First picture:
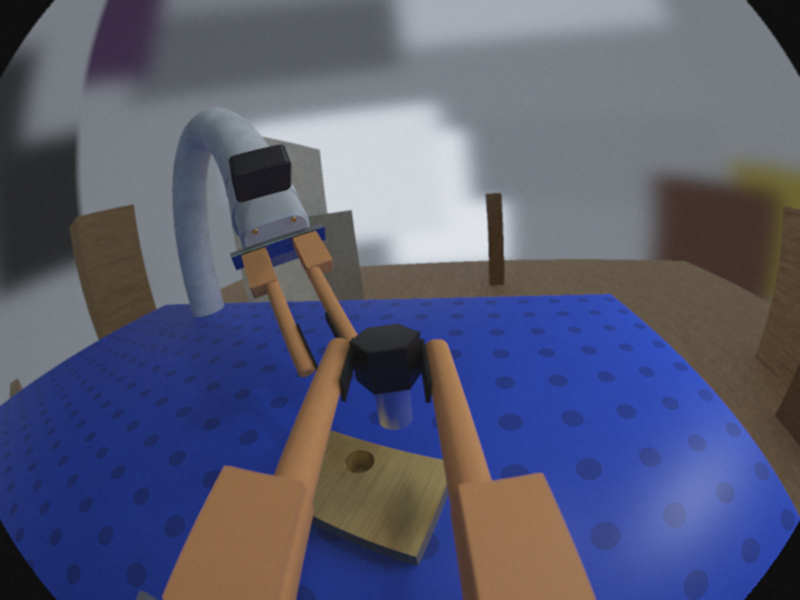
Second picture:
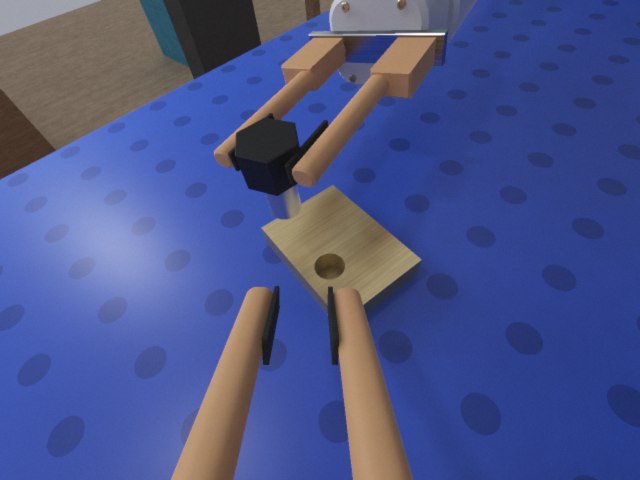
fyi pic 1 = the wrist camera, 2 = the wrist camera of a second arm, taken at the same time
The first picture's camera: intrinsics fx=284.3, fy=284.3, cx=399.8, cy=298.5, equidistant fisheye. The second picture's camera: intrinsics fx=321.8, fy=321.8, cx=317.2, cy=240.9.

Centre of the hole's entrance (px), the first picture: (359, 461)
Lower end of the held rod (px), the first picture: (395, 418)
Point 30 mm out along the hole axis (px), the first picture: (348, 426)
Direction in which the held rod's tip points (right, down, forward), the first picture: [0.10, 0.95, 0.28]
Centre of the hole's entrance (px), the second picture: (329, 266)
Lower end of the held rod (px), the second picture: (286, 207)
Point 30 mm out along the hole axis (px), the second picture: (326, 235)
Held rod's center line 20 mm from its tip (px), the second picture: (278, 180)
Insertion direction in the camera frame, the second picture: [0.08, 0.59, 0.80]
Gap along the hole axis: 36 mm
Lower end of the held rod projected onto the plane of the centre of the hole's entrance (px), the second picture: (295, 247)
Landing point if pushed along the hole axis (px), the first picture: (403, 463)

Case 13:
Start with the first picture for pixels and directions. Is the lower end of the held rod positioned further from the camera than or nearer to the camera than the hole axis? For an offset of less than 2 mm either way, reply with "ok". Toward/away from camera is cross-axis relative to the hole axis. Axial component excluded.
Nearer

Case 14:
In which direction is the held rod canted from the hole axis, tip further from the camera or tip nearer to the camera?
Nearer

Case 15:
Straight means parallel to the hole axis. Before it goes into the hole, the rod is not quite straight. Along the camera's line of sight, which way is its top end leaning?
Away from the camera

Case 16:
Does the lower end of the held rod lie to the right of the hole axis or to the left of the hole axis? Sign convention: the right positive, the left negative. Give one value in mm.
+24

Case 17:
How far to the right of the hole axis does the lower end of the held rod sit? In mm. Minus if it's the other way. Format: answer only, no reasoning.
+24

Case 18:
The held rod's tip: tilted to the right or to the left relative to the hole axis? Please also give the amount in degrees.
0.7° left

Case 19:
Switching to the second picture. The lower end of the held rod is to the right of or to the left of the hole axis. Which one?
Left
